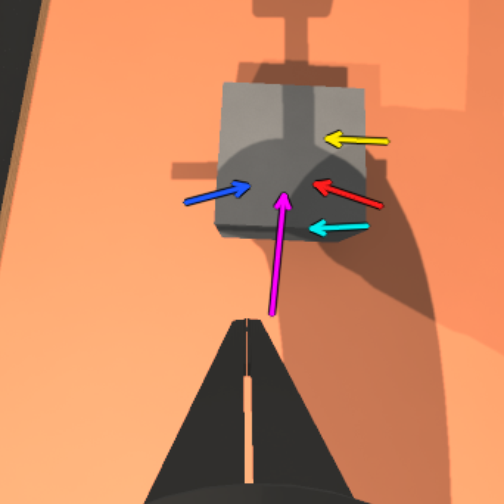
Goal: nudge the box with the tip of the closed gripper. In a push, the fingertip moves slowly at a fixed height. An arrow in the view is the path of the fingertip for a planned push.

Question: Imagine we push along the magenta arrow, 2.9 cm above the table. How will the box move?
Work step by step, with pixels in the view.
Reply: The push goes from [272, 314] to [284, 195].
In the view, it goes mostly up.
The center of mass is at [285, 170]. Projected to the push's height, it's at [284, 174].
The push's line passes through the center of mass.
Pushing up, through the center of mass, slides it with almost no turn.
Answer: It slides along with almost no turn.
